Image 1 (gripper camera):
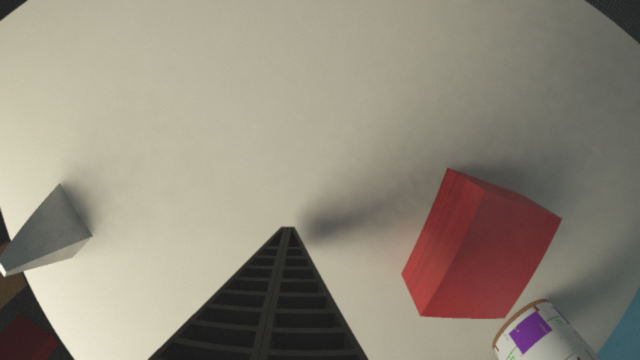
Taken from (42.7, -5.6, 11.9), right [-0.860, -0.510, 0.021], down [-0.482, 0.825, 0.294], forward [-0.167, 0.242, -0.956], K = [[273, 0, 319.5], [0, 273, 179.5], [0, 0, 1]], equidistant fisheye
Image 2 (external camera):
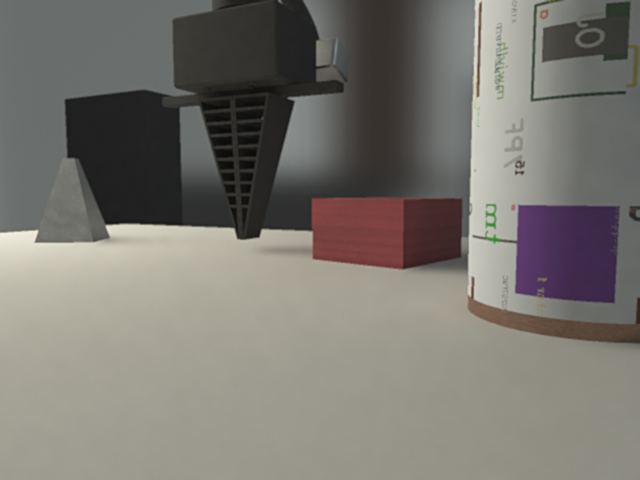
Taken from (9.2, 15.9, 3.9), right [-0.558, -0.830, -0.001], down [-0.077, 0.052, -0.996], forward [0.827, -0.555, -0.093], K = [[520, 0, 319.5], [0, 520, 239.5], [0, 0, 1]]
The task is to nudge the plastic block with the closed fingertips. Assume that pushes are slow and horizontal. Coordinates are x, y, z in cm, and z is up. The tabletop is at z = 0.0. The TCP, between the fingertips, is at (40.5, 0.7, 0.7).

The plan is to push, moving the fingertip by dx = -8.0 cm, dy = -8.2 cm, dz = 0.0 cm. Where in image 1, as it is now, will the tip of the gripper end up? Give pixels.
(503, 181)

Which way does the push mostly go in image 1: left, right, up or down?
right

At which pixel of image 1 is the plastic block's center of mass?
(482, 250)

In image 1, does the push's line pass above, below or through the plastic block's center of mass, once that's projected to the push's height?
Above it

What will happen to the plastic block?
It slides, and turns clockwise by about 45° (seen from above).
